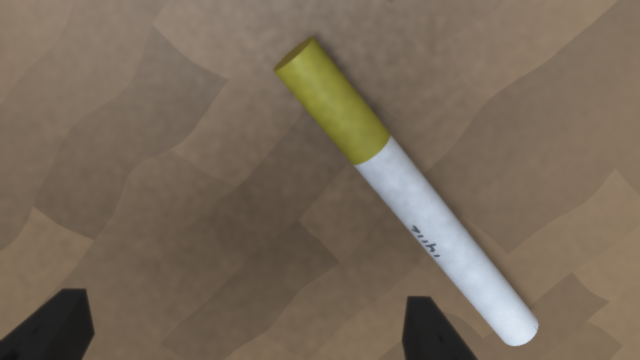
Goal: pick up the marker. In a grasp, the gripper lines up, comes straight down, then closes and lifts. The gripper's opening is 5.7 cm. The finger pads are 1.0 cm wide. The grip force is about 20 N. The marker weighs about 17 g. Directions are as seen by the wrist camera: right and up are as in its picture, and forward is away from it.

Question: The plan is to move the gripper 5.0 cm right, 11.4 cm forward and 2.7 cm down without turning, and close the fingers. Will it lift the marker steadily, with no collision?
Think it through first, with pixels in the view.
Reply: Open fingertips: (340, 308) and (483, 311)
Their height above the table: 0.5 cm
Way in: a finger hits the marker at (504, 319).
Answer: No.

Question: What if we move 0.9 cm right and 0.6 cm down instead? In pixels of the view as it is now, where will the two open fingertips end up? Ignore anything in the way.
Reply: (138, 344) and (451, 350)

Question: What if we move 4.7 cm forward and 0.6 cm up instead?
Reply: (165, 245) and (377, 250)
